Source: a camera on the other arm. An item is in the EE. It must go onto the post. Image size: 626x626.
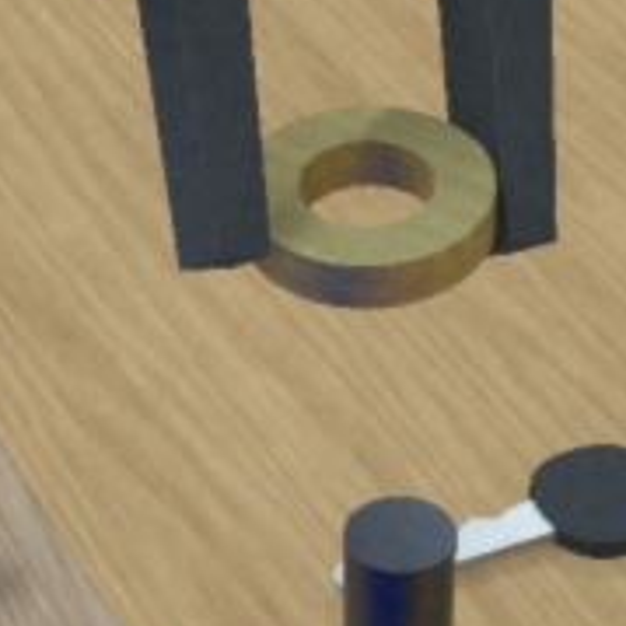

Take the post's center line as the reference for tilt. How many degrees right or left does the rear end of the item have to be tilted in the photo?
2° right.
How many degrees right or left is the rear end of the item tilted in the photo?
2° left.
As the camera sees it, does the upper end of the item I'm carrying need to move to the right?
Yes
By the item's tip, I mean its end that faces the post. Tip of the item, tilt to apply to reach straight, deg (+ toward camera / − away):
5°
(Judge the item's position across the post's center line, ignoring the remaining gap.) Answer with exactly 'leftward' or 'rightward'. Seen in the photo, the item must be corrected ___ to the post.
rightward
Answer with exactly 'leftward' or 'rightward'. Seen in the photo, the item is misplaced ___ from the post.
leftward
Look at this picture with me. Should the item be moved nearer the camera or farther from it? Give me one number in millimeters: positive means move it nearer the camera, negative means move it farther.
+9.2 mm
